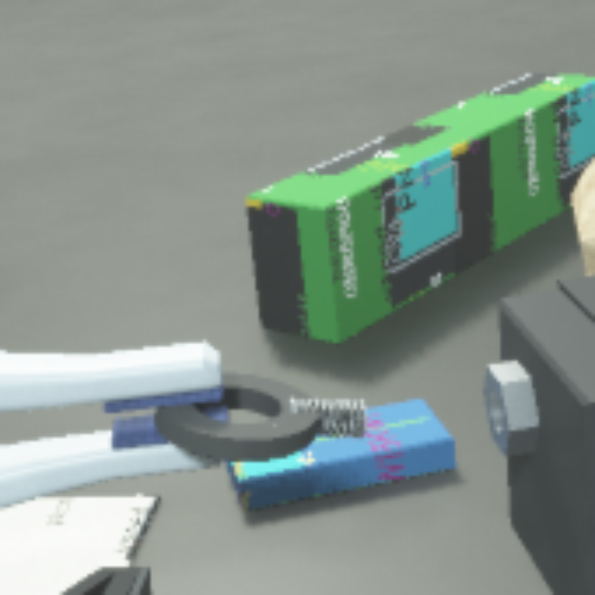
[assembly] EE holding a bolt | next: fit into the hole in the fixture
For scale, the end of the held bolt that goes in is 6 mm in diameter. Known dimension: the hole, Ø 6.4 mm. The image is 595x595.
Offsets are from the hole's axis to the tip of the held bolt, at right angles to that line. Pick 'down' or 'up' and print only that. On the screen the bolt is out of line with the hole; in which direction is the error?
up
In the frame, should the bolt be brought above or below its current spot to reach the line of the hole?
Below
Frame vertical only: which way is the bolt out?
Toward the top
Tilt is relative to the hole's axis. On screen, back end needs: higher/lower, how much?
Lower, 11°
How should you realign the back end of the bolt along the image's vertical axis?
Tilt it down
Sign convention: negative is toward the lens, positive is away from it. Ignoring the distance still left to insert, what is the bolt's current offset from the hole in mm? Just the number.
3.6
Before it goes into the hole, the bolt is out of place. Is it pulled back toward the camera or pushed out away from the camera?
Pushed out
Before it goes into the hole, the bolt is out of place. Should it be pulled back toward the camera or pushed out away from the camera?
Pulled back
